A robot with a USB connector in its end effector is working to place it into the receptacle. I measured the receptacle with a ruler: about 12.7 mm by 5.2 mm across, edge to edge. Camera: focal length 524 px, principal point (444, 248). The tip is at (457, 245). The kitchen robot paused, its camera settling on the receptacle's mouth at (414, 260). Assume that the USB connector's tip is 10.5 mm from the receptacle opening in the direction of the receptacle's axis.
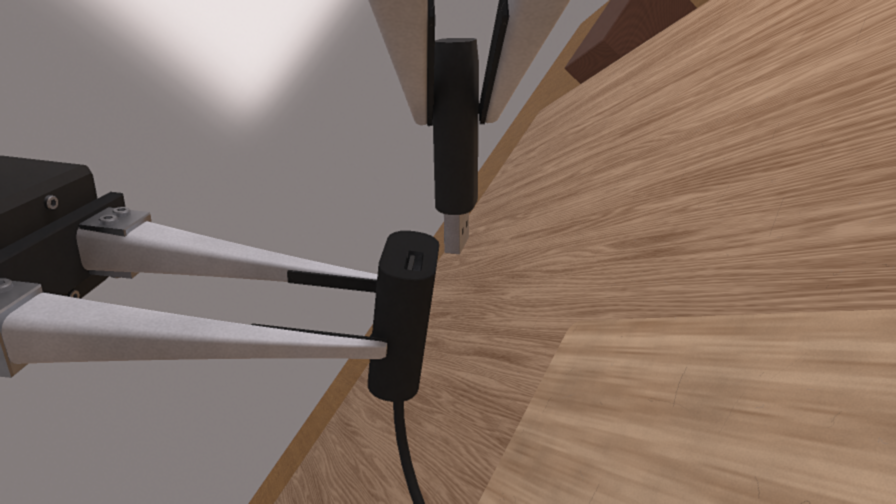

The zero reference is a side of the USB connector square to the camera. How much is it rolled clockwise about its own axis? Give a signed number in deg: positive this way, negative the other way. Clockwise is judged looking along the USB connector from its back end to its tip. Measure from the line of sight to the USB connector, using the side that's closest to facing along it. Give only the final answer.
+13
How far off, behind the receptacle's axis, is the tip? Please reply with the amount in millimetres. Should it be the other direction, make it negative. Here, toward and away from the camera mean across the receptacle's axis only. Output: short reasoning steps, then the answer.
Tip at (457, 245), receptacle at (414, 260)
Gap along the axis ≈ 10.5 mm
Pushed straight in, it lands at (451, 277)
Its miss has a component of 11.2 px toward the viewer
Scale that way ≈ 1.57 px/mm
Offset = 11.2 / 1.57 = 7.1 mm
Answer: -7.1
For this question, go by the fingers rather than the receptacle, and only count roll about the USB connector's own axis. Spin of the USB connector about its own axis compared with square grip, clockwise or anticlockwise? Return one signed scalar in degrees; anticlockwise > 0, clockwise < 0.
-18
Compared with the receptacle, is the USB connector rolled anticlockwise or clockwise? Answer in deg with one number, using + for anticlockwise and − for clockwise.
-12
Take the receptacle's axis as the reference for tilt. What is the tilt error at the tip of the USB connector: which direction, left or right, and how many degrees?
Right, 9°
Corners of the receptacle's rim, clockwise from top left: (408, 250), (424, 252), (421, 271), (403, 269)
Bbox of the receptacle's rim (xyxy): [403, 250, 424, 271]
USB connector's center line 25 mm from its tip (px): (456, 158)
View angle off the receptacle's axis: 63°
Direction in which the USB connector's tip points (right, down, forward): [0.02, 0.90, 0.43]
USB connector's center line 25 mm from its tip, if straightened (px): (471, 159)
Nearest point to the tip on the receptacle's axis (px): (418, 229)
